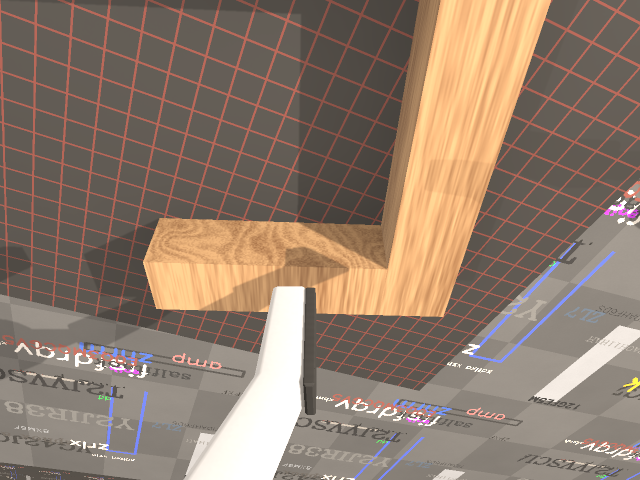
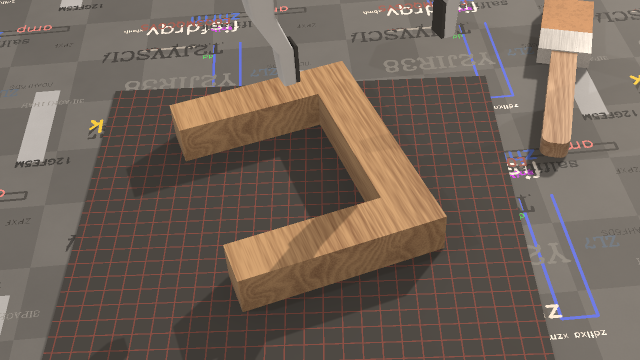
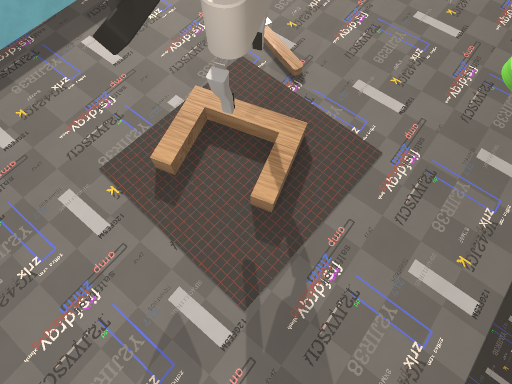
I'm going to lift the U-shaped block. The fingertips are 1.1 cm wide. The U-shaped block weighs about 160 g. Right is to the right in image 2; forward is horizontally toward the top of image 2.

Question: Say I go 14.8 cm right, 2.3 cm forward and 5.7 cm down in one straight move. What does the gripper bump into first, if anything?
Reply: Nothing
